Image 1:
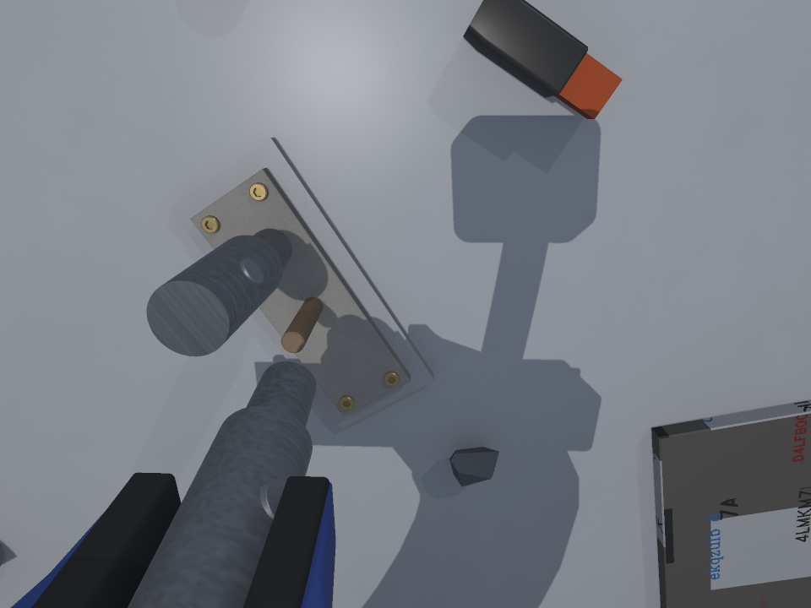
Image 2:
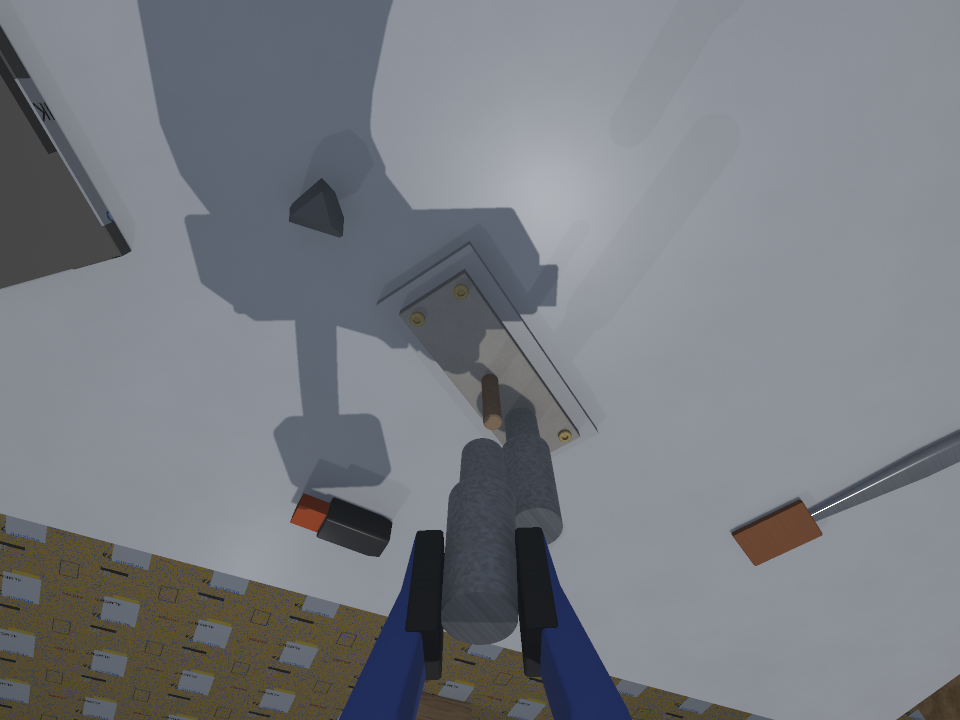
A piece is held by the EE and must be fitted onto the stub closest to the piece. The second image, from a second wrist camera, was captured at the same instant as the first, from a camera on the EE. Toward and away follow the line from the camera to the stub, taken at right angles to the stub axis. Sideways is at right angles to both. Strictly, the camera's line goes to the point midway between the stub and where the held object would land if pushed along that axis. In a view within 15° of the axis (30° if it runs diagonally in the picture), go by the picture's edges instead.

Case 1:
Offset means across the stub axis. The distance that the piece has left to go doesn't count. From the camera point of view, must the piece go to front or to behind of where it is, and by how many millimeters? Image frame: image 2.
To behind, 2 mm
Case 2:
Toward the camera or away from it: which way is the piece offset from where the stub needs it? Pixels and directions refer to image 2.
Toward
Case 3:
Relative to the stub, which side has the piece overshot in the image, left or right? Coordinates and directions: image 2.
Left
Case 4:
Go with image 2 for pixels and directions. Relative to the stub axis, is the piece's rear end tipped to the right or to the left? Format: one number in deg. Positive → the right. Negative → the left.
-2.0
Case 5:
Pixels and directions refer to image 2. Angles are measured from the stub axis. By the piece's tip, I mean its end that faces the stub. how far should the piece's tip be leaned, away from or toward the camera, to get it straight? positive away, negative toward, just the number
-1.9°
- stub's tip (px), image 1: (292, 343)
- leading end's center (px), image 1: (289, 384)
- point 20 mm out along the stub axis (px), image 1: (274, 375)
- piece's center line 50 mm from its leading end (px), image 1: (225, 546)
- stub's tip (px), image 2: (492, 423)
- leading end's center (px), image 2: (482, 455)
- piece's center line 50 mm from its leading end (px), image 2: (480, 567)
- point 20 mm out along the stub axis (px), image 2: (495, 455)
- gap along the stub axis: 22 mm
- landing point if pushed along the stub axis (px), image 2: (481, 419)
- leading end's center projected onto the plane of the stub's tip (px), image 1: (306, 348)
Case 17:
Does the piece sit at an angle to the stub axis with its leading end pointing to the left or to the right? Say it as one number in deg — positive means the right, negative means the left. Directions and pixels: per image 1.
-2.7
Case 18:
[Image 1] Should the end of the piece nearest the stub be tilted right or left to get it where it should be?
right
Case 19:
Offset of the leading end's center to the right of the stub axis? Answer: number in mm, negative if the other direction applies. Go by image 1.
5
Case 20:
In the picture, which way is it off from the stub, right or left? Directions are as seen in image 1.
right
